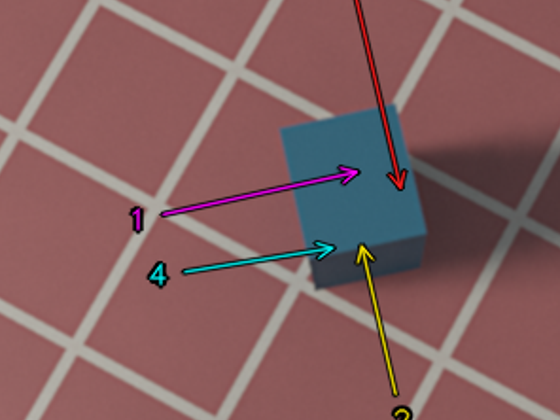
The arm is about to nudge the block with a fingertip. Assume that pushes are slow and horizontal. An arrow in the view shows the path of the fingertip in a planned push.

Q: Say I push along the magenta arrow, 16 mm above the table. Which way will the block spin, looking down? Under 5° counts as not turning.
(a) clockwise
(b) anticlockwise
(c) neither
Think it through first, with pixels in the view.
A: The push goes from (162, 214) to (356, 172).
In the view, it goes mostly right.
The center of mass is at (353, 201).
The push's line passes above the center of mass.
Pushing right, above the center of mass, turns it clockwise.
Answer: a
